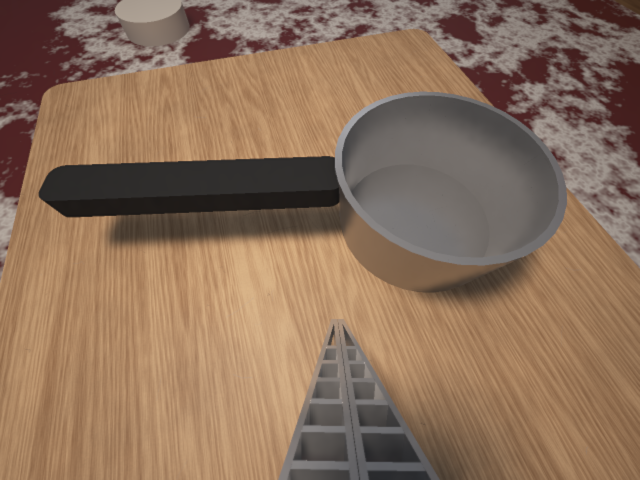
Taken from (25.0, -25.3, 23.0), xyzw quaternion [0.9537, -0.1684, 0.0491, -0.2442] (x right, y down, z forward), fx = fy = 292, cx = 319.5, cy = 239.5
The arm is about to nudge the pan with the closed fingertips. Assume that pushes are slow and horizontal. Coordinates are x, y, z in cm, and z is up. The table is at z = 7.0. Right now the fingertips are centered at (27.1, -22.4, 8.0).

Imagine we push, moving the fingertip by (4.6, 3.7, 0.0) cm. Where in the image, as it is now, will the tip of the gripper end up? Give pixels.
(386, 236)

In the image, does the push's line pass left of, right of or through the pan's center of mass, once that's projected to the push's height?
Through it

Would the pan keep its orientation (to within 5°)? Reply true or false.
true

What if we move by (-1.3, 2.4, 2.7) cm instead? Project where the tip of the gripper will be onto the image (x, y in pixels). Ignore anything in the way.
(295, 268)

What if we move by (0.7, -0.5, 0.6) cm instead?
(355, 325)

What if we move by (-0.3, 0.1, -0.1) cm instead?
(331, 323)
